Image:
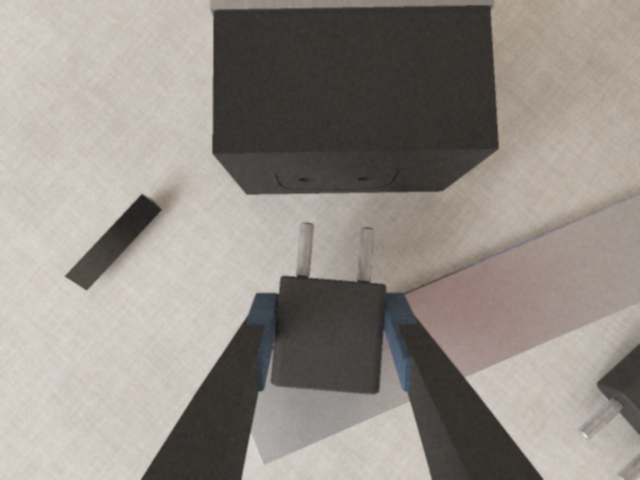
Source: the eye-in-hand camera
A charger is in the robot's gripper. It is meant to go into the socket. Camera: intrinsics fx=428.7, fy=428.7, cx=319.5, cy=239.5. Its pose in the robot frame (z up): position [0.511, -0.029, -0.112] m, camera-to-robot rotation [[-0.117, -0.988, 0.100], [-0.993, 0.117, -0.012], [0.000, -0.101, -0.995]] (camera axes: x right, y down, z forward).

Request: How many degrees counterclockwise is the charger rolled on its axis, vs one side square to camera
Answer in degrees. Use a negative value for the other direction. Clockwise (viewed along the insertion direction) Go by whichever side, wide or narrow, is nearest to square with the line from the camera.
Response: -2
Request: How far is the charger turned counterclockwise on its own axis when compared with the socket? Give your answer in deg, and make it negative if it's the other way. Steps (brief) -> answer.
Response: Across its tip, its midline runs from (300, 222) to (374, 228)
Matched to the socket, that would run from (300, 222) to (374, 228)
So it's rolled about 0°
Final answer: 0
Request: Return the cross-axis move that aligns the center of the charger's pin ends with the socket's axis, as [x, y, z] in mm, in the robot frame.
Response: [0.0, 0.0, -1.2]
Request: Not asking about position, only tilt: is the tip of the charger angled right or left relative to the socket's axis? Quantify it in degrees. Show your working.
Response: Tip at (337, 225)
30 mm back along its center line: (329, 322)
If it were straight, that would be at (339, 322)
The difference has a component of 9.8 px left
At about 3.26 px/mm, that's 9.8 / 3.26 = 3.0 mm
Its rear end leans asin(3.0 / 30) = 6° that way, so its tip points right
Final answer: Right, 6°
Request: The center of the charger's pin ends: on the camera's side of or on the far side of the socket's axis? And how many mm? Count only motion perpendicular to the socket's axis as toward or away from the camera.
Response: Camera's side, 1.2 mm
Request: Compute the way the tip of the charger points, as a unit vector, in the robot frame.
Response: [0.98, -0.20, 0.00]
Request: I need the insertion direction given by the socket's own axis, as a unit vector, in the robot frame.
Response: [0.99, -0.10, 0.00]
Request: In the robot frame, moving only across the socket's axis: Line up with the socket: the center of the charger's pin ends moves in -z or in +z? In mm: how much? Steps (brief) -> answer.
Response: Move right ≈ 0.0 mm, along [-0.10, -0.99, 0.04]
Move away from the camera ≈ 1.2 mm, along [0.00, -0.04, -1.00]
z: 0.0 × 0.04 + 1.2 × -1.0 = -1.2 mm
Final answer: -z, 1.2 mm
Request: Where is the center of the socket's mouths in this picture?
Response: (336, 179)
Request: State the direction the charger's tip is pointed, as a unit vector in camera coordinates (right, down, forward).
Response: [0.08, -0.99, 0.10]
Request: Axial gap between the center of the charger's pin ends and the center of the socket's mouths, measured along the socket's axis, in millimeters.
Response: 15.2 mm
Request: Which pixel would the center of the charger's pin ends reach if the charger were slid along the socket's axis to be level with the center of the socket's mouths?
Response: (336, 178)
